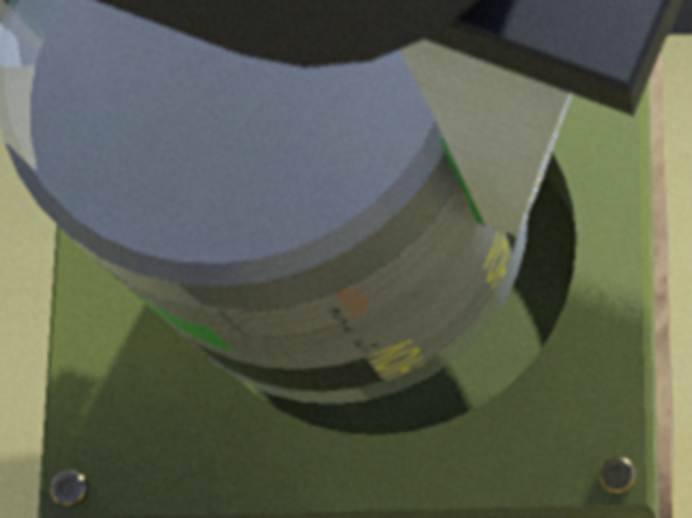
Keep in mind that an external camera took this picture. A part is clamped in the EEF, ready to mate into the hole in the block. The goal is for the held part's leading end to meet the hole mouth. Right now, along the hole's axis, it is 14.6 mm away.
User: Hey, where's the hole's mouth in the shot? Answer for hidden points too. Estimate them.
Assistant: (382, 243)

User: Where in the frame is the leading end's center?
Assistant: (343, 225)

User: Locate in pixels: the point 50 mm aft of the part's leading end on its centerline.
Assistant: (255, 89)

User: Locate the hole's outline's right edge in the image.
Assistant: (576, 241)

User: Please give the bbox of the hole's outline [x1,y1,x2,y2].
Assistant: [191, 63, 575, 434]

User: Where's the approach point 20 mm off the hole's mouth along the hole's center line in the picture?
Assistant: (357, 203)

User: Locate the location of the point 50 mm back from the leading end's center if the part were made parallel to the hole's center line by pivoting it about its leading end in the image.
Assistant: (256, 98)

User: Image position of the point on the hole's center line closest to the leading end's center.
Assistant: (364, 215)

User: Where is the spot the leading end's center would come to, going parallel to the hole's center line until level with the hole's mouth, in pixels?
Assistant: (362, 253)

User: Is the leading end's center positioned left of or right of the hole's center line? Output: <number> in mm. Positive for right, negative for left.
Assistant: -3.1

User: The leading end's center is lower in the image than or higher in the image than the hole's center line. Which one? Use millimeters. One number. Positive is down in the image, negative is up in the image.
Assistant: 1.5

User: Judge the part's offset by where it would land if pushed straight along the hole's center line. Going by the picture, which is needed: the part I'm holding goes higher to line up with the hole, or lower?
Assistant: higher

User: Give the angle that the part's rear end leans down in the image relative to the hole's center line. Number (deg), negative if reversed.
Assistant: -1

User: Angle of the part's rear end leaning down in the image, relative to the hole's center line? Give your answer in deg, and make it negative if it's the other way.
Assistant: -1

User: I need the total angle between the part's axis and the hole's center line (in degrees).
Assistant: 1°
